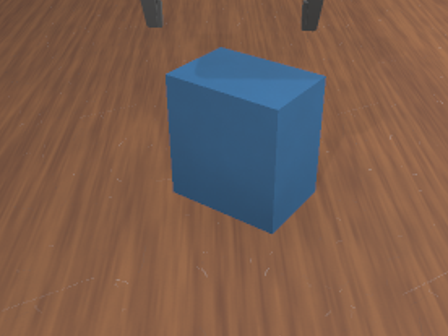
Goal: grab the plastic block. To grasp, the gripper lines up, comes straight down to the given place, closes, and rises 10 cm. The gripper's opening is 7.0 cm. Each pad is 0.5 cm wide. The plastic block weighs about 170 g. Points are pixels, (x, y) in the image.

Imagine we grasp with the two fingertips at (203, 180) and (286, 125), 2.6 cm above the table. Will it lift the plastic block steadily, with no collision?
Yes
